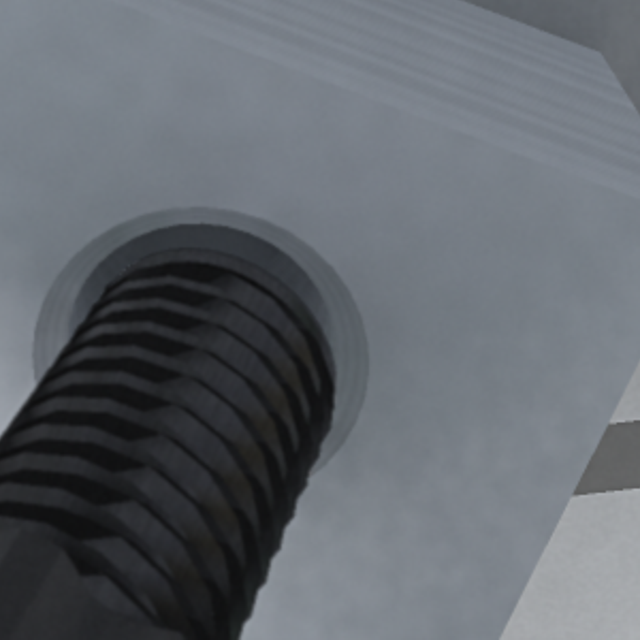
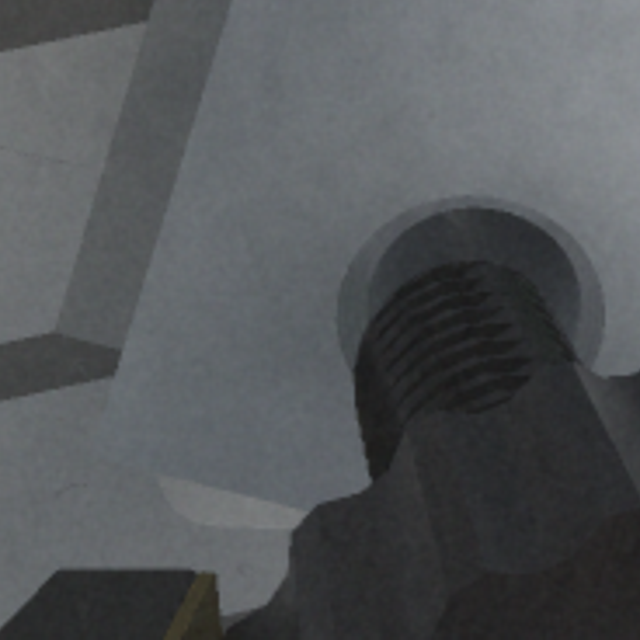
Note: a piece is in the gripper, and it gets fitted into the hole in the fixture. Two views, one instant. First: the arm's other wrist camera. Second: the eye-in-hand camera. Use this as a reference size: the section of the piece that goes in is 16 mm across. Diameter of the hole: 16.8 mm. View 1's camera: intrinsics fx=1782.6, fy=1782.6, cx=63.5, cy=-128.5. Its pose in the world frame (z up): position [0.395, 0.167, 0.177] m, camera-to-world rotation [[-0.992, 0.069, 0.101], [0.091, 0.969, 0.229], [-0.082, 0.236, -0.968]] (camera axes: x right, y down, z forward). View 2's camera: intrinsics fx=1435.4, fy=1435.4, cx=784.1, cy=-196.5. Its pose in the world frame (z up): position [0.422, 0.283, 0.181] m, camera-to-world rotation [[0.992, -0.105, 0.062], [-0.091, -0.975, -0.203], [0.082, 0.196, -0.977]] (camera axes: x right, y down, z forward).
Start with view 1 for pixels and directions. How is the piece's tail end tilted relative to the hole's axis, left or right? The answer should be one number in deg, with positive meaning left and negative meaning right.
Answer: +17
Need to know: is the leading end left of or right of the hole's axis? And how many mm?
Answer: 0.9 mm right
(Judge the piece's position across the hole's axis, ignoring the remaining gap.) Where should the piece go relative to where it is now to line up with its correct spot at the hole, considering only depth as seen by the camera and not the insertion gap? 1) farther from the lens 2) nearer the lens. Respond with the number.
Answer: 1
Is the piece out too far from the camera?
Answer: No
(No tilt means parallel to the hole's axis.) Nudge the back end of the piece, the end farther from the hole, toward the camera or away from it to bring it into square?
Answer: Toward the camera
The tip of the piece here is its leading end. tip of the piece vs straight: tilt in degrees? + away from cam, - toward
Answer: -4°
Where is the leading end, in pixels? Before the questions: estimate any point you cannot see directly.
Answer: (214, 358)
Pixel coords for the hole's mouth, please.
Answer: (199, 362)
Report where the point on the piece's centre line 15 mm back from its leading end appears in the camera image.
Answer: (129, 508)
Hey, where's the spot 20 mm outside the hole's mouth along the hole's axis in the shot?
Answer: (196, 559)
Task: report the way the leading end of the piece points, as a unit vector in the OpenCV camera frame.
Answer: [0.37, -0.29, 0.88]
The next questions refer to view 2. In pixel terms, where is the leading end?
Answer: (456, 354)
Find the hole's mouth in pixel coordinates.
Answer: (471, 318)
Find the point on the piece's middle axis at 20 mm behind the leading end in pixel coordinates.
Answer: (507, 498)
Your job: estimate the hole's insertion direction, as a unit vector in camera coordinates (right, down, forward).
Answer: [-0.08, -0.20, 0.98]
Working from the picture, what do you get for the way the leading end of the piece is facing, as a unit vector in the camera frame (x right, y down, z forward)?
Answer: [-0.37, -0.11, 0.92]
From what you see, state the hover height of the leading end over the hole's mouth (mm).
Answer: 2.4
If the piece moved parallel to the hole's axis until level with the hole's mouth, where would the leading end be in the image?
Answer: (461, 337)
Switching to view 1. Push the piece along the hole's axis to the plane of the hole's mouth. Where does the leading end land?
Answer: (214, 339)
